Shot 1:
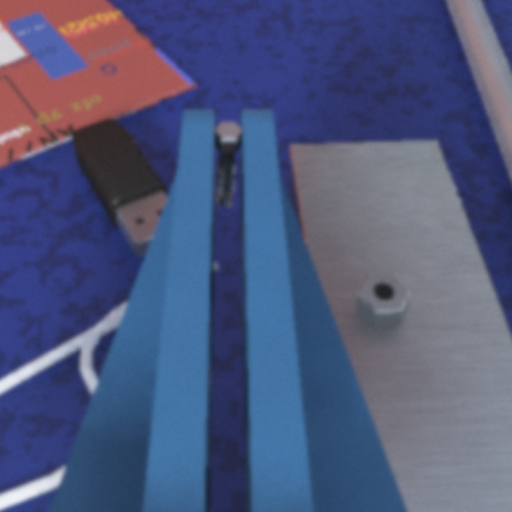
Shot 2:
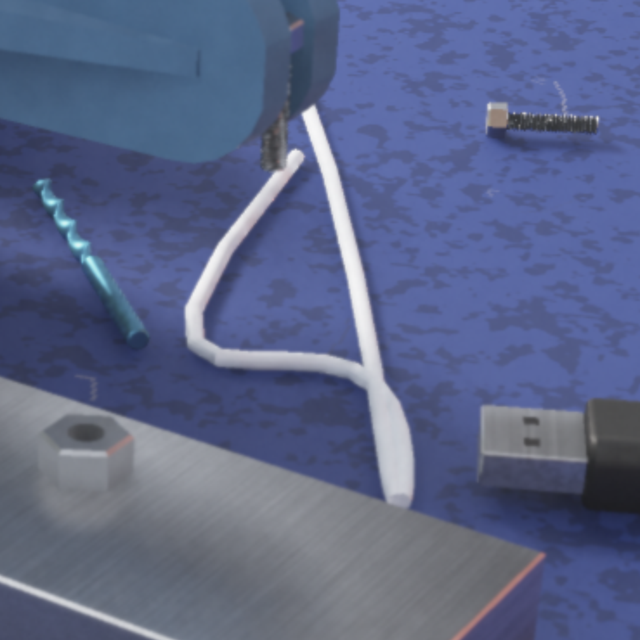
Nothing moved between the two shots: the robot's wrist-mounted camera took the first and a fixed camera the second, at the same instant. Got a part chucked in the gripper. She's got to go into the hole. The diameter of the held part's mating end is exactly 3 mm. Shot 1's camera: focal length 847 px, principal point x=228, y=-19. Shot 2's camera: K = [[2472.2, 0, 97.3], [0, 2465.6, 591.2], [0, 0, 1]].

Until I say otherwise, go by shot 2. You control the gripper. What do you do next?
Tilt the part's top 2° away from the viewer, pivoting on its tip. Shift the part 19 mm to the left and 24 mm toward the viewer. Then guide it straight in.
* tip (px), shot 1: x=224, y=202
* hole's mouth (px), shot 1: x=383, y=291
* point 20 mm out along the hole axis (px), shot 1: x=394, y=215
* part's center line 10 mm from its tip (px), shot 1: x=226, y=160
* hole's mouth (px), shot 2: x=86, y=432
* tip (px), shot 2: x=273, y=167
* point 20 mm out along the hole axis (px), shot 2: x=89, y=257
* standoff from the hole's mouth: 21 mm
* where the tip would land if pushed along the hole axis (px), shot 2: x=263, y=339
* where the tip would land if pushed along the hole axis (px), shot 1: x=224, y=280
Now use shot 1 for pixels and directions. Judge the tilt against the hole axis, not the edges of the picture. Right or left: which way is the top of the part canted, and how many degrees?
Right, 3 degrees
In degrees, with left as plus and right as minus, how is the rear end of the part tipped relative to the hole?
-3°
